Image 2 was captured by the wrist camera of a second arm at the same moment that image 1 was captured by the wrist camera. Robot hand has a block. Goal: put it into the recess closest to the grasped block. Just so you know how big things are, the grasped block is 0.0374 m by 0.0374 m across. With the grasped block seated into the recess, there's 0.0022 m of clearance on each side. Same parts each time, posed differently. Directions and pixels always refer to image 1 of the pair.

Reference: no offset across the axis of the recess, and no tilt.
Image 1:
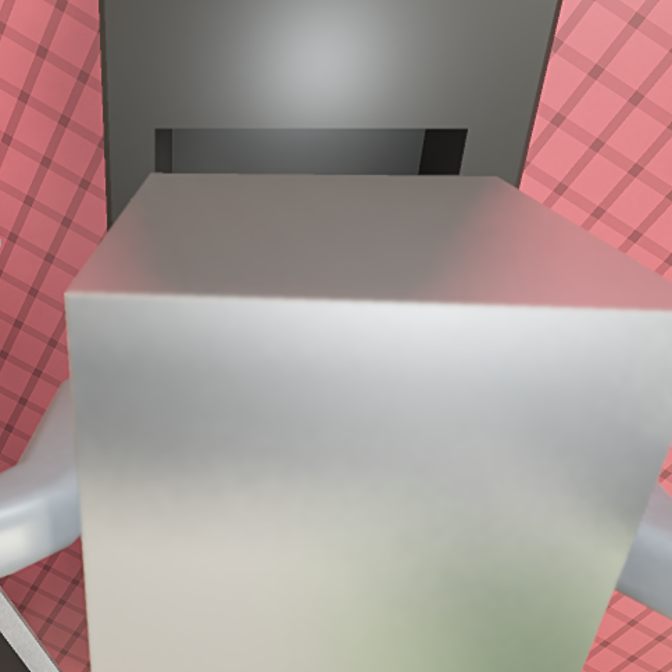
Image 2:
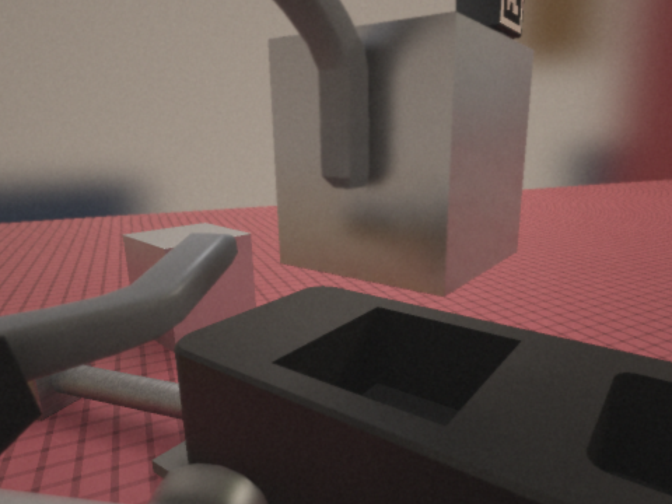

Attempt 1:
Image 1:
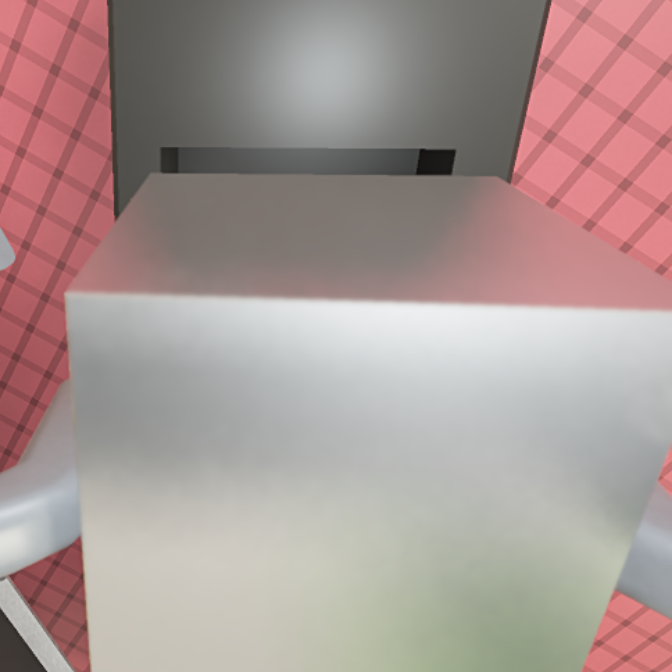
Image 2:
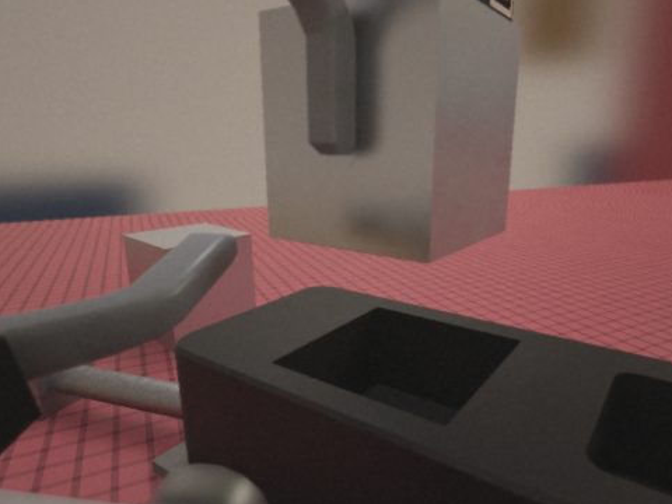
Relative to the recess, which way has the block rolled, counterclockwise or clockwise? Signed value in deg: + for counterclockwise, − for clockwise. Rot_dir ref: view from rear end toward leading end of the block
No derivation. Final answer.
0

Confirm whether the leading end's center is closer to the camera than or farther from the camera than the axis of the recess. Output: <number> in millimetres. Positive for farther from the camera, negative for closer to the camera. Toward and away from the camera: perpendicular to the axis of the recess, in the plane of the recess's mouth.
-3.1

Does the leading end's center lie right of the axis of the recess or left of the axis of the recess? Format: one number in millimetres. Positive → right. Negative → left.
0.9

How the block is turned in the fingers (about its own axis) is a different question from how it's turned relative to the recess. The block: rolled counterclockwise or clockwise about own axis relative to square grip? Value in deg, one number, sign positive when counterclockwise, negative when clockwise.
0

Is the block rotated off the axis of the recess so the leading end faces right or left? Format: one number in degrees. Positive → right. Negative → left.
-1
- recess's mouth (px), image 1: (291, 288)
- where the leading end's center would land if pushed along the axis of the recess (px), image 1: (295, 268)
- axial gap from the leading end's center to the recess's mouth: 26.9 mm

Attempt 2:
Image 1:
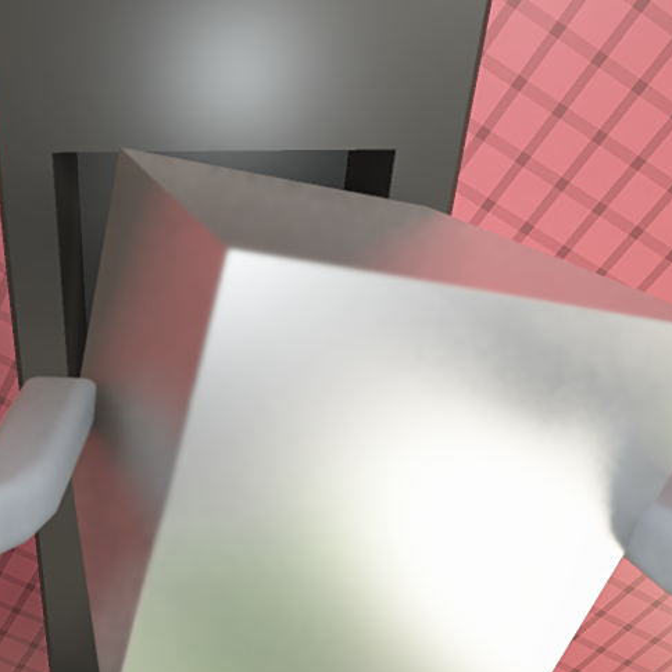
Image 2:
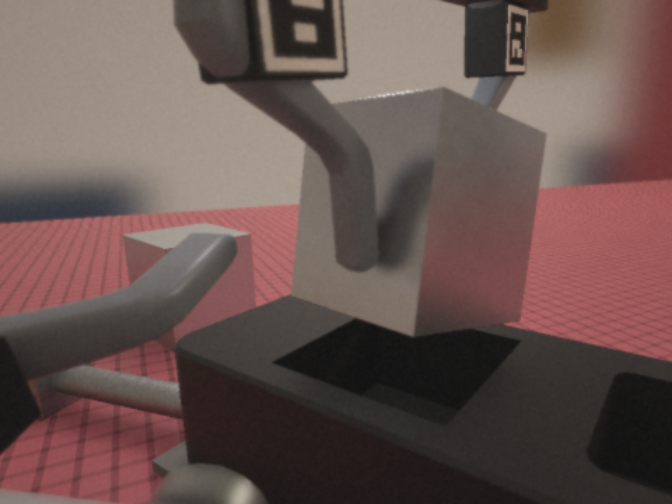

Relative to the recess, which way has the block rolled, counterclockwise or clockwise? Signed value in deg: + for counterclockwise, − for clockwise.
-12

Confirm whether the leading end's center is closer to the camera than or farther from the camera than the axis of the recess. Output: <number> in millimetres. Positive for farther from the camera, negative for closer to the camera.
-0.3

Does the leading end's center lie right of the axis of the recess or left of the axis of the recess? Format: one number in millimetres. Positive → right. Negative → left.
2.5

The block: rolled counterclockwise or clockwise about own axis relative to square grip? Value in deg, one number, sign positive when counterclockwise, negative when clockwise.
-12

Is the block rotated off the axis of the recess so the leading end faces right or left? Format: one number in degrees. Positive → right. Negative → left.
-11
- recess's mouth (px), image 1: (216, 313)
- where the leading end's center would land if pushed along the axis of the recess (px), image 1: (234, 307)
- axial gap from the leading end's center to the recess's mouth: 9.4 mm

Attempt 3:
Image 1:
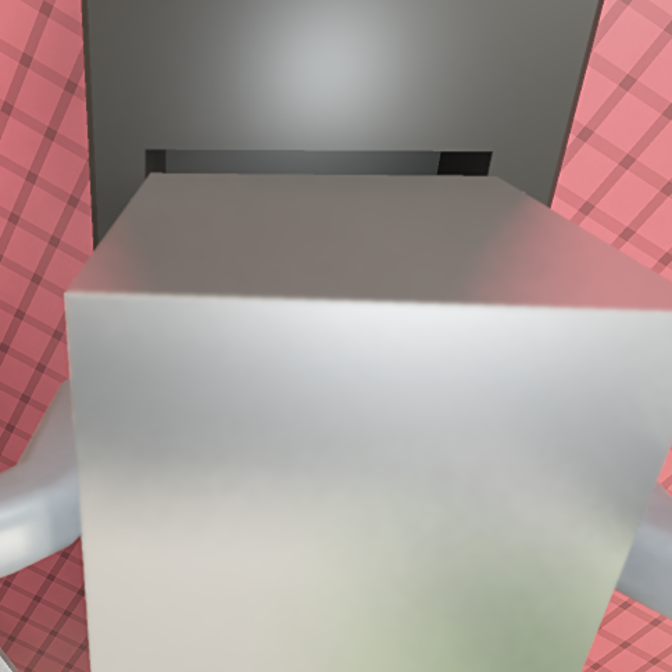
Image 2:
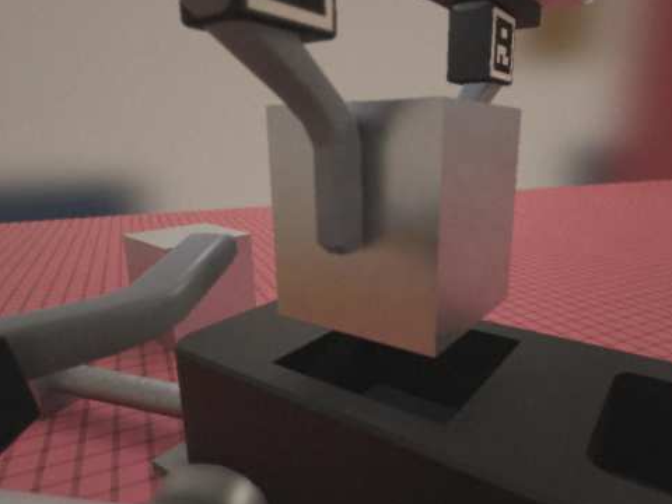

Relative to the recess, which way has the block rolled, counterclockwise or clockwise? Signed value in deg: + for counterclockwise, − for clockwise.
0

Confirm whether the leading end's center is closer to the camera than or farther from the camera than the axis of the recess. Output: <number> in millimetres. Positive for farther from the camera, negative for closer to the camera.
-1.3

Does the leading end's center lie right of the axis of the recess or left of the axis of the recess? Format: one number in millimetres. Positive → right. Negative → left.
0.2

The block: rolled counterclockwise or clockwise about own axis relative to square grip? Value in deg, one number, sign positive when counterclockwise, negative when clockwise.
0

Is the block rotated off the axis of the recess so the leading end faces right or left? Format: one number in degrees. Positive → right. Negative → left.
0
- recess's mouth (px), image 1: (298, 311)
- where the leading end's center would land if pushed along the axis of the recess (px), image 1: (298, 302)
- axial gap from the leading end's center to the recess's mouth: 10.7 mm

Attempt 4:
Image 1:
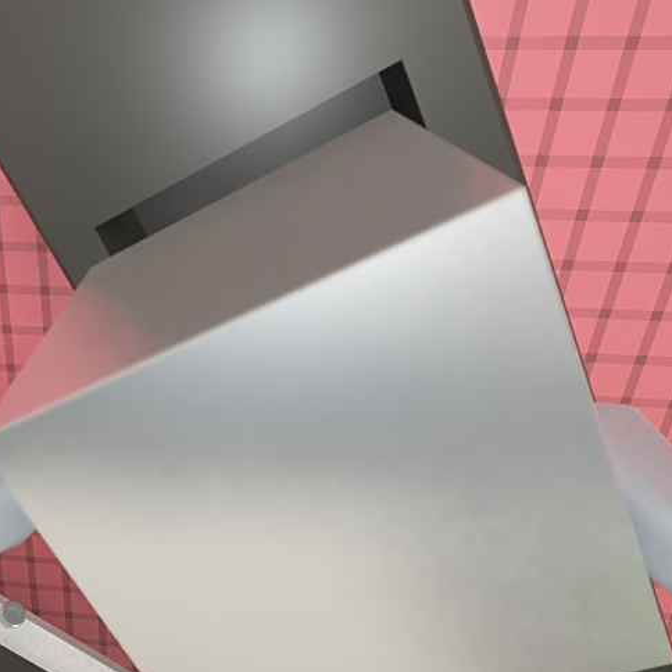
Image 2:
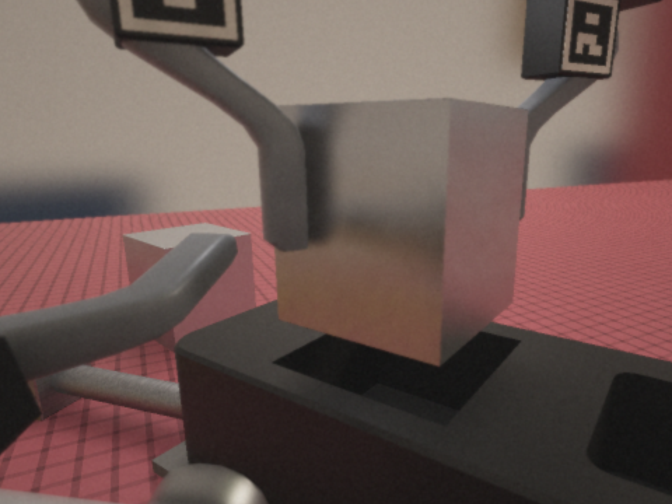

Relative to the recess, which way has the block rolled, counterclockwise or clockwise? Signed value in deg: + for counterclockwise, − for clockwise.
0

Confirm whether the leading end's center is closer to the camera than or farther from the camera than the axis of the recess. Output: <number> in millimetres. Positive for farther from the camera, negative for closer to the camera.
0.9

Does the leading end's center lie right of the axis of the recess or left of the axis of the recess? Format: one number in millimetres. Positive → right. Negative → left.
-1.6

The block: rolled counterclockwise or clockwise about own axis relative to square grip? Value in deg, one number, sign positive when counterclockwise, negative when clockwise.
28

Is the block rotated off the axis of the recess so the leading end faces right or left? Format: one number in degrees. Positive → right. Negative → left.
0
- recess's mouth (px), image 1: (303, 294)
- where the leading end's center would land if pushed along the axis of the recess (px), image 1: (292, 303)
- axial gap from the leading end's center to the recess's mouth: 10.4 mm

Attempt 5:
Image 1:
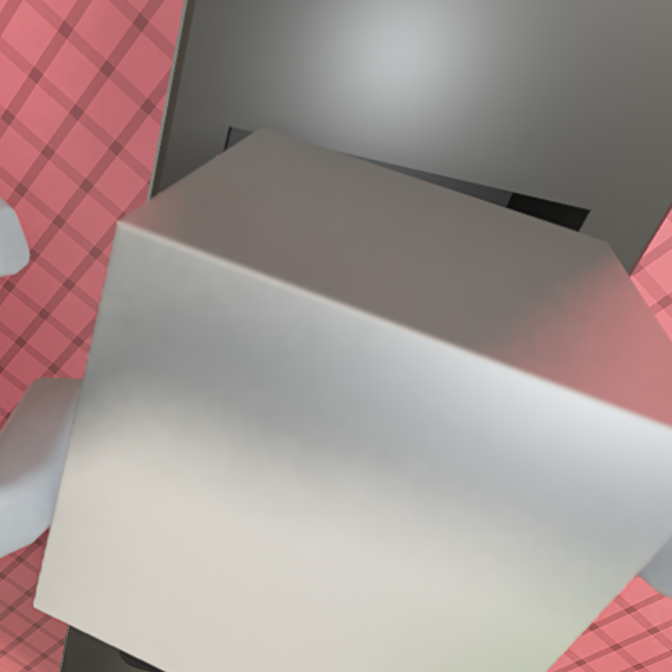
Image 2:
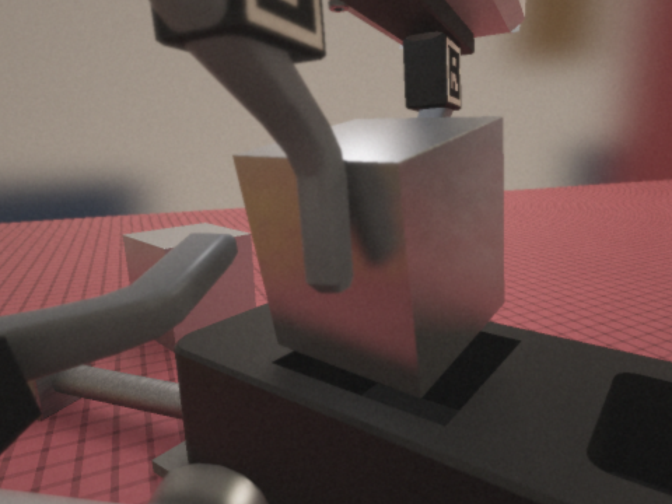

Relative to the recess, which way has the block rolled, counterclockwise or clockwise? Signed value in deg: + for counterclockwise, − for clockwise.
-3

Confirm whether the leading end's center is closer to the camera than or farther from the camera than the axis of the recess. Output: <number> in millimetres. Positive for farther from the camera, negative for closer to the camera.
-2.2

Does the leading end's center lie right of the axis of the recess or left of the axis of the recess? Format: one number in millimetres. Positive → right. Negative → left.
1.3

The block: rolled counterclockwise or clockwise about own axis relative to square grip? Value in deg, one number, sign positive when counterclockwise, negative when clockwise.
-15

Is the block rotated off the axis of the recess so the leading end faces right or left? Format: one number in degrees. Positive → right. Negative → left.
10
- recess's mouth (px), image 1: (345, 329)
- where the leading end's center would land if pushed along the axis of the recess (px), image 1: (353, 311)
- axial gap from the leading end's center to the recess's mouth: 6.1 mm
